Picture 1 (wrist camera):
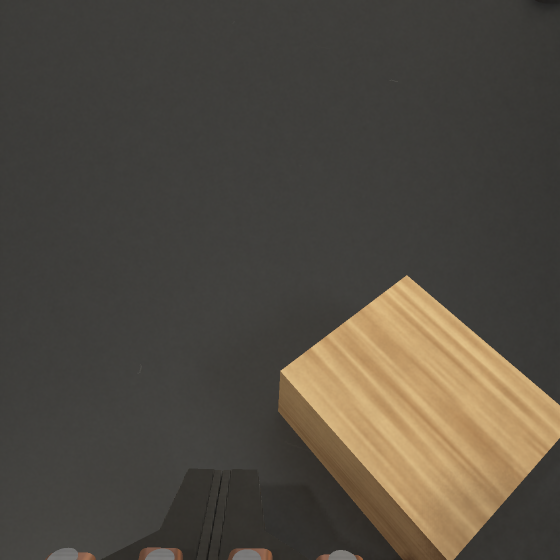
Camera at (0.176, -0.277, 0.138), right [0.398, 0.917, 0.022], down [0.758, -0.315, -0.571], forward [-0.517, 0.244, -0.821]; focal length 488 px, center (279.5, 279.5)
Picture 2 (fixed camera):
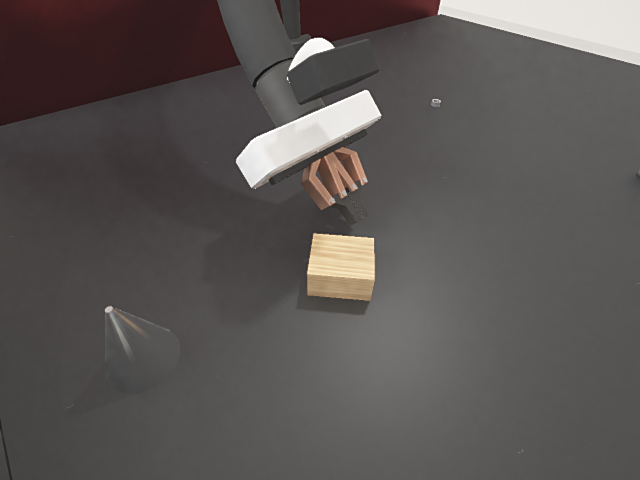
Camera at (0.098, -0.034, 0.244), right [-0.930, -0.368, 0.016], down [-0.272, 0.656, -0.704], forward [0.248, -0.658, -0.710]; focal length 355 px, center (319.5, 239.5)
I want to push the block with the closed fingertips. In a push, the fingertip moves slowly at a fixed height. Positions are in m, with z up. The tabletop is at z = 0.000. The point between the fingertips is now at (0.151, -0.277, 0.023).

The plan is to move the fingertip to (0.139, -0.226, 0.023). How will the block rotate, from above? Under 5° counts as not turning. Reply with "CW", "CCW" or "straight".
CW

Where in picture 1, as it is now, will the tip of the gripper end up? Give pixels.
(392, 363)

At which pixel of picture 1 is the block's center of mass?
(410, 414)

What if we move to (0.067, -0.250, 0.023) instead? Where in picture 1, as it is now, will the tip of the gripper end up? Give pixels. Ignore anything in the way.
(214, 201)

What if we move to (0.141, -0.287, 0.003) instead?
(178, 487)
